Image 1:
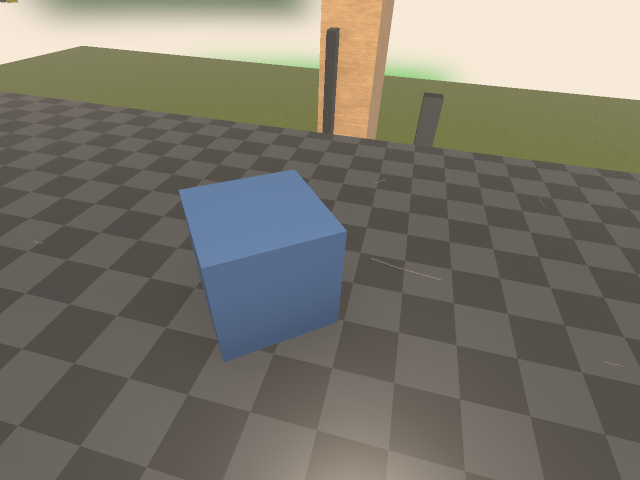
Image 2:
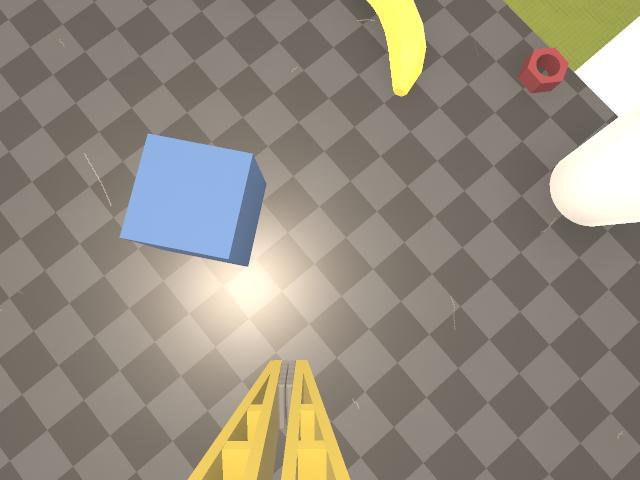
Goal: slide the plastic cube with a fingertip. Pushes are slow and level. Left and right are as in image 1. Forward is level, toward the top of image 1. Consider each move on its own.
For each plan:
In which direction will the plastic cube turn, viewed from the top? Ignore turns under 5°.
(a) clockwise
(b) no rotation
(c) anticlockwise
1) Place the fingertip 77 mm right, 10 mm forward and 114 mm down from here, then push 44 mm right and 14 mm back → a
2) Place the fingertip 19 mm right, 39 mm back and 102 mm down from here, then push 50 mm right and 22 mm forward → a
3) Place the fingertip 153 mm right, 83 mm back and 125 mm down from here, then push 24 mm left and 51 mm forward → c
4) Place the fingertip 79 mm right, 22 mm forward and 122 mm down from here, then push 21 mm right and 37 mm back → a
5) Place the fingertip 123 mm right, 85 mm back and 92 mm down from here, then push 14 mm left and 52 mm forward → c
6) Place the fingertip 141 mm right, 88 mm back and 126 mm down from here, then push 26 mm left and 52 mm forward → c
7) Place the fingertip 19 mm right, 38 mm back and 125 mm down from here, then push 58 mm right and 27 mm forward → a
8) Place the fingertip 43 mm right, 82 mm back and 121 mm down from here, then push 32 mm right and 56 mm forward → a
